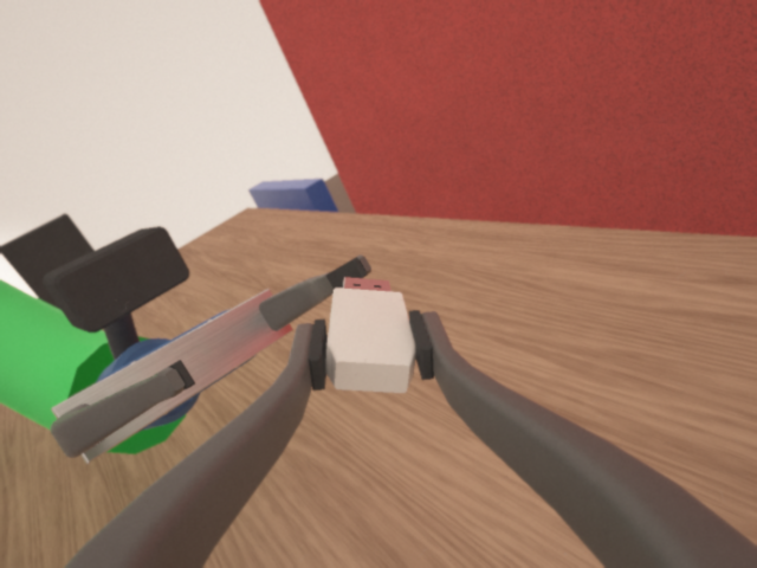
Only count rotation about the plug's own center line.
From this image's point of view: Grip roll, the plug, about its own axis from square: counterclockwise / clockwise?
Clockwise
